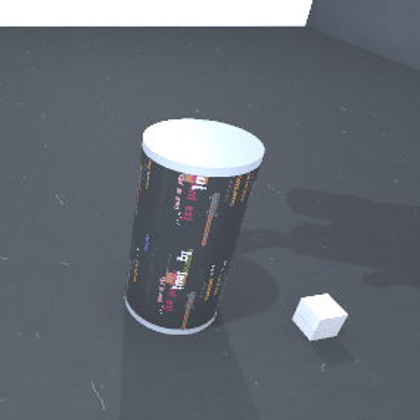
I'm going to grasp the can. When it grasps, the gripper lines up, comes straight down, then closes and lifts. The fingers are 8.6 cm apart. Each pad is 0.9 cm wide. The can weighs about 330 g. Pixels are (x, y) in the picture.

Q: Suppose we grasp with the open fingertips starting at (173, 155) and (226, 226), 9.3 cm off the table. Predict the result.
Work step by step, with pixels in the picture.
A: Way in: clear.
The fingers overlap it by 2.9 cm from their tips.
Width at the pads: 6.5 cm
Once gripped, the pads press on it head-on.
Weight: about 330 g
Center of mass: (184, 231), 0.2 cm horizontally from the middle of where it's gripped
The pads can hold that.
Answer: It's held firmly, and lifts cleanly.
